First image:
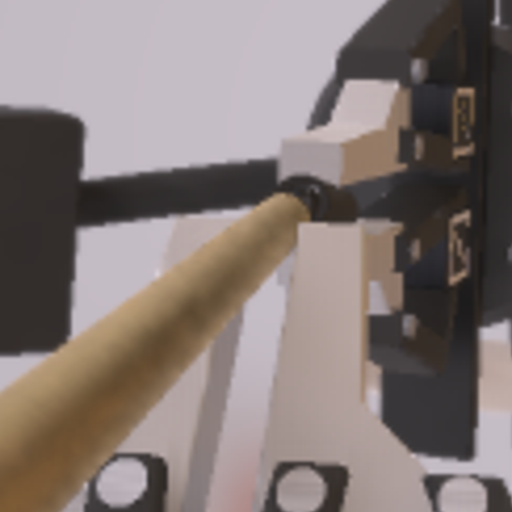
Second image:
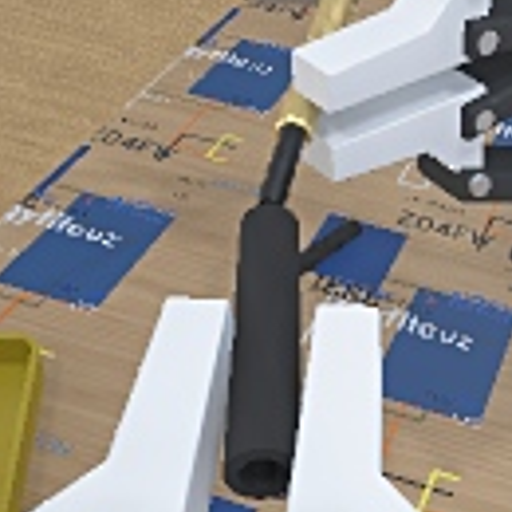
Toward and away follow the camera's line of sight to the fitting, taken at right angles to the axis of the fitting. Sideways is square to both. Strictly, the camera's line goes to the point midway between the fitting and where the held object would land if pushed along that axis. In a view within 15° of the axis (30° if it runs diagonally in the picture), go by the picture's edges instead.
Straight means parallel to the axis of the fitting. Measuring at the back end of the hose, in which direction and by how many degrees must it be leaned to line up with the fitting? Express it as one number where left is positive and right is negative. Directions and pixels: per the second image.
+9°

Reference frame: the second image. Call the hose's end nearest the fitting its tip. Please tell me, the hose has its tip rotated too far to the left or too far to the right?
Too far to the left.

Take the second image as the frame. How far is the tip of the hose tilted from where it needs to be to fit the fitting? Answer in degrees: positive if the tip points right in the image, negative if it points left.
-9°

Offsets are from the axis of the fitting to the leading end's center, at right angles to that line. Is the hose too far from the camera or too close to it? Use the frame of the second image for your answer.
Too close to the camera, by 3 mm.

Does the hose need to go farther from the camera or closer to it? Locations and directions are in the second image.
Farther from the camera, by 3 mm.

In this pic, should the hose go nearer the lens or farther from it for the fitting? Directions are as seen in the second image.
Farther

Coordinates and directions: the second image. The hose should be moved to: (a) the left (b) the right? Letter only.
a

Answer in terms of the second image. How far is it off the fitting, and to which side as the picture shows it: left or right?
1 mm to the right

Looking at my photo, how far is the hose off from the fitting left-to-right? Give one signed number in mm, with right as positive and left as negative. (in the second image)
+1 mm
